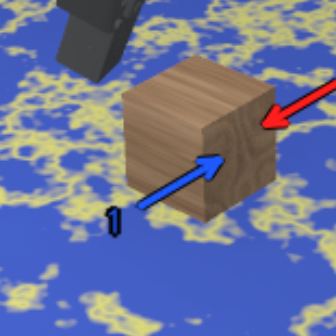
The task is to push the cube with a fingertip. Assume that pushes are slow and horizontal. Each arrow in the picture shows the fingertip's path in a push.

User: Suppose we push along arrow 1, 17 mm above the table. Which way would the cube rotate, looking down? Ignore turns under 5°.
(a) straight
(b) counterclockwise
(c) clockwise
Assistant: b
